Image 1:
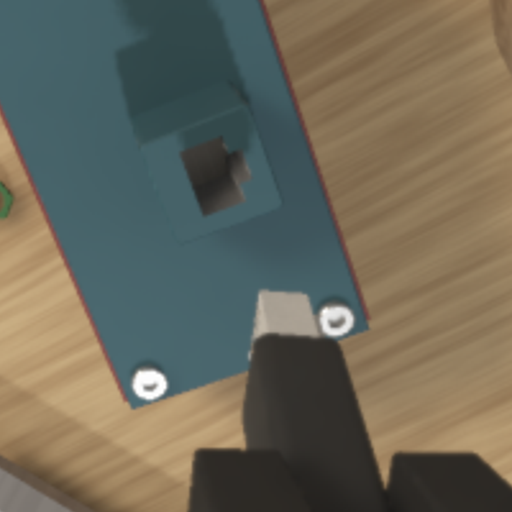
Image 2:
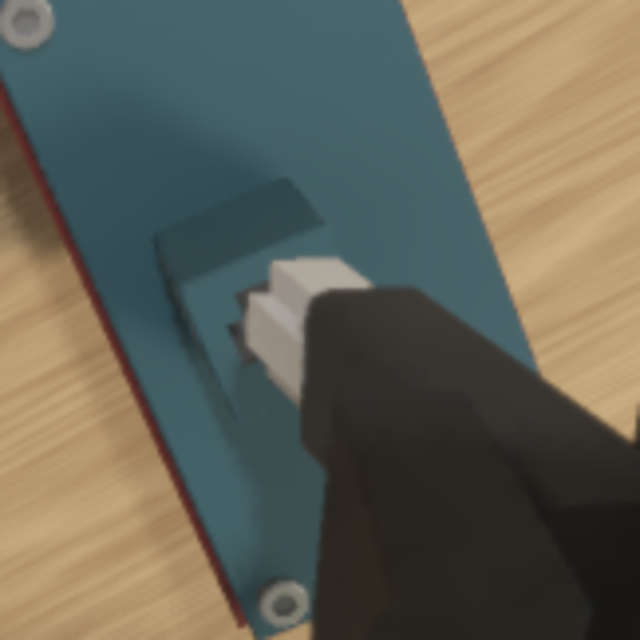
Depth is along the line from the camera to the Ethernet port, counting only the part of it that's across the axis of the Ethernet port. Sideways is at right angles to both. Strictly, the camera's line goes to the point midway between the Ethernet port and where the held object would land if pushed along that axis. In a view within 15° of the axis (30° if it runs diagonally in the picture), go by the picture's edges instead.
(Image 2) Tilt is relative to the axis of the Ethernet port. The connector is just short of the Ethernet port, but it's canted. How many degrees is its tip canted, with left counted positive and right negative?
+5.1°
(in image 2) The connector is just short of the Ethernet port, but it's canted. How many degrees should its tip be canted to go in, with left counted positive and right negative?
-5.1°
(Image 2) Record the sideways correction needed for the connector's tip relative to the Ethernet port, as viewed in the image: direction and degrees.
Right, 5.1°
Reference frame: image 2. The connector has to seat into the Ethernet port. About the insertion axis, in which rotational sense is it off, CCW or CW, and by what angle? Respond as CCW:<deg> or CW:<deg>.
CW:24.7
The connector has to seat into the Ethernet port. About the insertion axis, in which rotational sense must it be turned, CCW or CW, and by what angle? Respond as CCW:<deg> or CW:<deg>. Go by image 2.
CCW:24.7
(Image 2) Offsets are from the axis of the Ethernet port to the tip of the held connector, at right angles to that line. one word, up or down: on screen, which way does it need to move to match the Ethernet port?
down
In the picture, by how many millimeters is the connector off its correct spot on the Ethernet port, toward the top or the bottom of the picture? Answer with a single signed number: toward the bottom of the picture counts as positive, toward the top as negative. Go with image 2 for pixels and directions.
-14 mm
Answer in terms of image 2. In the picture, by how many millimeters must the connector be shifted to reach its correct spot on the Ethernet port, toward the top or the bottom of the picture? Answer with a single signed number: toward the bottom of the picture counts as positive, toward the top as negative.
+14 mm
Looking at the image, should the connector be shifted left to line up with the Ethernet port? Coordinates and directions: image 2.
No
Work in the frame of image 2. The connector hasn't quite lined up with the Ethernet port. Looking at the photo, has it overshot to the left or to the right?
It has overshot to the left.
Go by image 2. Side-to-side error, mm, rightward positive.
-6 mm
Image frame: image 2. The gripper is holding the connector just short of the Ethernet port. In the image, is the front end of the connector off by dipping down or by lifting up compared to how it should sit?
down
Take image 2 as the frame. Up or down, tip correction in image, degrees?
Up 4.7°
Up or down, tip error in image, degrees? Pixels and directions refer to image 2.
Down 4.7°
